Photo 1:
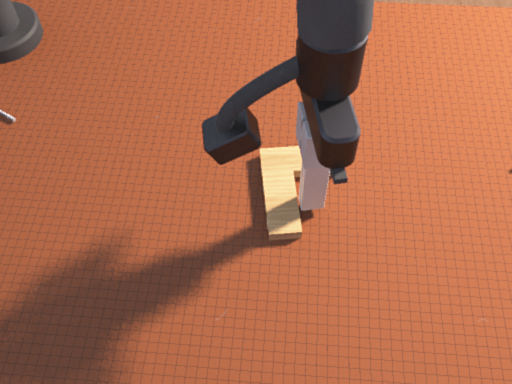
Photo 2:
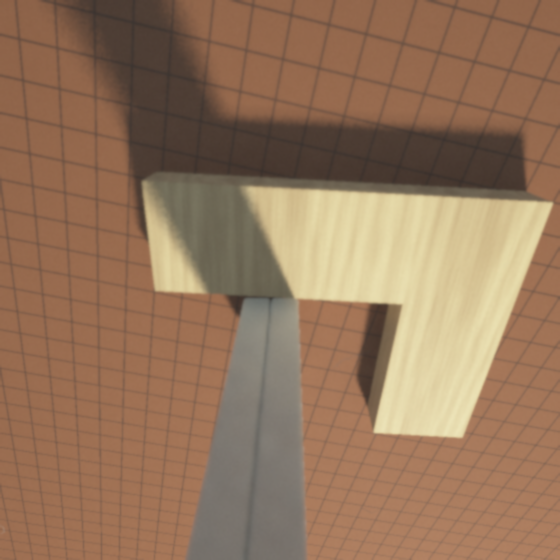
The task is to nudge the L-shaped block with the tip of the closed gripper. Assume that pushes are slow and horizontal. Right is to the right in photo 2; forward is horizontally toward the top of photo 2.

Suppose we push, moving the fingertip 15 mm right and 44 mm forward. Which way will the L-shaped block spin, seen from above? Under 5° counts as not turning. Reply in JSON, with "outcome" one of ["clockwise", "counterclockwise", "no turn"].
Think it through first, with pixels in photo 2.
The push goes from (271, 327) to (330, 178).
In photo 2, it goes mostly up.
The center of mass is at (371, 288).
The push's line passes left of the center of mass.
Pushing up, left of the center of mass, turns it clockwise.
Answer: {"outcome": "clockwise"}

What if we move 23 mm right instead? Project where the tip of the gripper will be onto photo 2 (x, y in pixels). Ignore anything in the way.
(350, 329)
